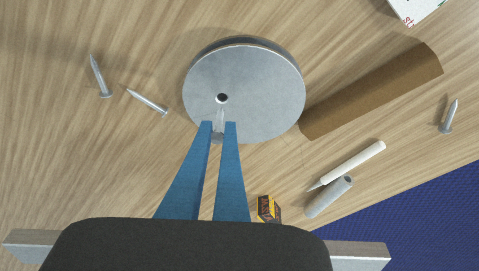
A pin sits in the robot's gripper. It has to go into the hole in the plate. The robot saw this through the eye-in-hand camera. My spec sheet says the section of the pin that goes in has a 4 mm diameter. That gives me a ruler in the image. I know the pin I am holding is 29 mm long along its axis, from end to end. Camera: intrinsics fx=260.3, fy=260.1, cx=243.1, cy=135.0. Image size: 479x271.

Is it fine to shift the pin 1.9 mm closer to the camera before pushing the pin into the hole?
No. Tilt the pin's tail end 5.7° farther from the camera, pivoting on its tip. Then make that move, and guide it straight in.
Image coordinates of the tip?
(221, 107)
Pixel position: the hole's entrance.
(222, 98)
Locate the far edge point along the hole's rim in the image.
(221, 102)
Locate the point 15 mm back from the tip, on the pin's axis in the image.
(219, 121)
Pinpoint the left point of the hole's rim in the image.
(216, 97)
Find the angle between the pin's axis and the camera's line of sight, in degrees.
34.6
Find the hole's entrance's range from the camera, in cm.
16.5 cm
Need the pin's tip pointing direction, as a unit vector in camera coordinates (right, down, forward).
[0.02, -0.65, 0.76]
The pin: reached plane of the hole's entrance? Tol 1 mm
No
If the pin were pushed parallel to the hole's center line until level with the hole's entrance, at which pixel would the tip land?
(222, 100)
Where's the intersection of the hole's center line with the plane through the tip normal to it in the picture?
(221, 104)
